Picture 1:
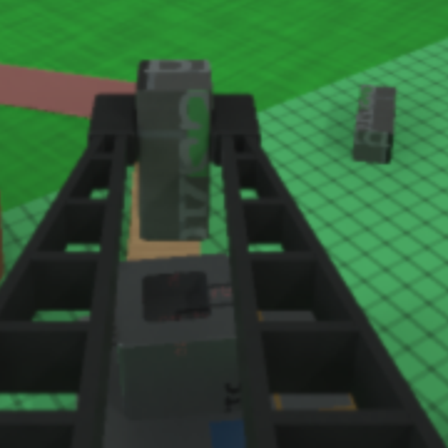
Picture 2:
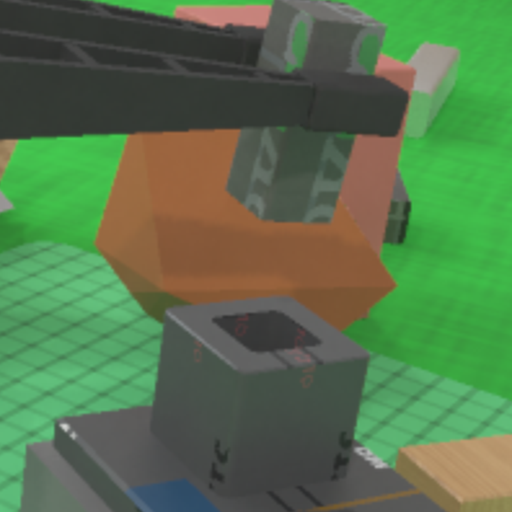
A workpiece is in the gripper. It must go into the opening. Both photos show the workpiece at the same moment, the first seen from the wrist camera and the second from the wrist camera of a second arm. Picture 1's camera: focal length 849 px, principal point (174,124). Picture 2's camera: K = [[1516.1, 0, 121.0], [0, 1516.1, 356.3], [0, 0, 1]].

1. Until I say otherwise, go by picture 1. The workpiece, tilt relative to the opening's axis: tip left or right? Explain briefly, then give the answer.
Tip at (174,221)
30 mm back along its center line: (174,101)
If it were straight, that would be at (167,107)
The difference has a component of 6.9 px right
At about 4.83 px/mm, that's 6.9 / 4.83 = 1.4 mm
Its tail end leans asin(1.4 / 30) = 3° that way, so its tip points left
Answer: left
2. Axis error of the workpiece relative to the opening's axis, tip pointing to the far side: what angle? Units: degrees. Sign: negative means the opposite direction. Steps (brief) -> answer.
Tip at (174,221)
30 mm back along its center line: (174,101)
If it were straight, that would be at (167,107)
The difference has a component of 6.4 px to the far side
At about 2.5 px/mm, that's 6.4 / 2.5 = 2.6 mm
Its tail end leans asin(2.6 / 30) = 5° that way, so its tip points to the near side
Answer: -5
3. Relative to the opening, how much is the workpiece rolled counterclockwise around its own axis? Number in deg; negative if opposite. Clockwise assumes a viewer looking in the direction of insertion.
-4
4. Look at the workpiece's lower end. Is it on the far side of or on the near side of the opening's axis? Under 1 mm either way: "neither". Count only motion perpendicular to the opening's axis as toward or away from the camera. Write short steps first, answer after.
Picture 1: tip at (174,221), opening at (175,296)
Picture 2: tip at (277,206), opening at (266,330)
Let g be the gap along the axis, d the offset away from picture 1's camera, and s the offset to the right in picture 1
s ≈ 0.6 mm
In picture 1 it looks 16.4 mm out along the axis: 0.72 g + 0.69 d = 16.4
In picture 2 it looks -1.8 mm across the axis (right is positive): 0.82 d + 0.57 s = -1.8
Solving: g = 25.3 mm, d = -2.6 mm
Answer: near side
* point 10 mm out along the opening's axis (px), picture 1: (173,265)
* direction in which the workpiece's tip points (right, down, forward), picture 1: [0.00, 0.89, 0.46]
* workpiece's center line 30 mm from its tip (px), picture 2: (321,45)
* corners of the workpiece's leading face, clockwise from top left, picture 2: (222,188), (292,192), (334,224), (261,221)
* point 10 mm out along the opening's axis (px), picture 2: (274,282)
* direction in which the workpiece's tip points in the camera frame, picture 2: [-0.21, 0.88, 0.42]
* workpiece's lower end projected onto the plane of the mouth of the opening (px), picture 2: (256,333)
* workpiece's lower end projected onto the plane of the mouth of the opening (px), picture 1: (178,303)
